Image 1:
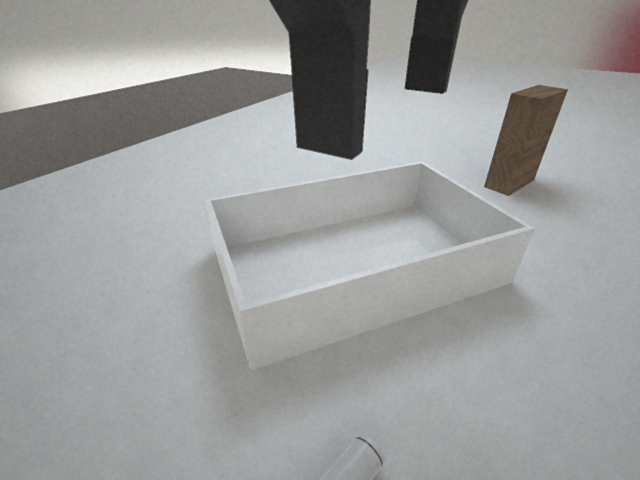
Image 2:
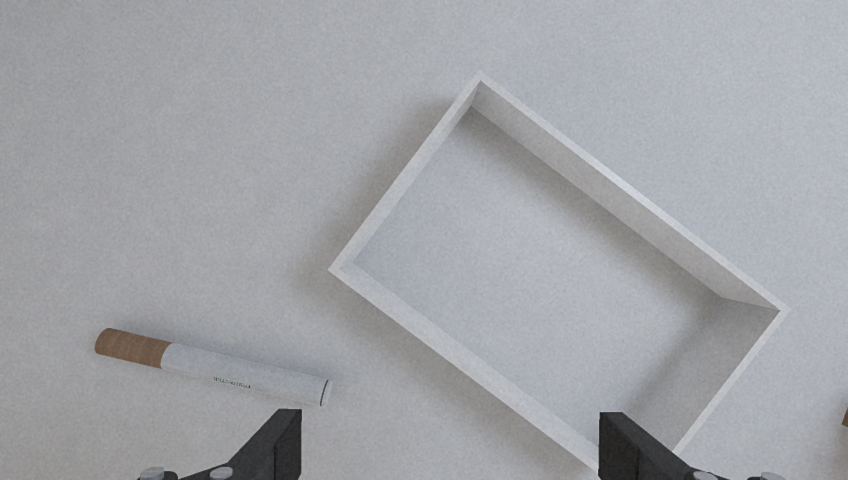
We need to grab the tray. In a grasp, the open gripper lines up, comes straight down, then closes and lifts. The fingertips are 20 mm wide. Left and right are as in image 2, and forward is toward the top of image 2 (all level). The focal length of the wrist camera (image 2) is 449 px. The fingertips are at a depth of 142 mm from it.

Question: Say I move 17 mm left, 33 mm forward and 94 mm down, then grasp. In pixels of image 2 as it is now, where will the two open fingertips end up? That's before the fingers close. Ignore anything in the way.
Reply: (316, 295) and (495, 297)

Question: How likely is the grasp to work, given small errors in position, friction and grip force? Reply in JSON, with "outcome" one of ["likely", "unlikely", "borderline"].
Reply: {"outcome": "borderline"}

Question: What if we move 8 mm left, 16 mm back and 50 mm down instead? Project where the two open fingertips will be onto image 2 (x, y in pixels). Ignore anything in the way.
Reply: (315, 423) and (534, 425)
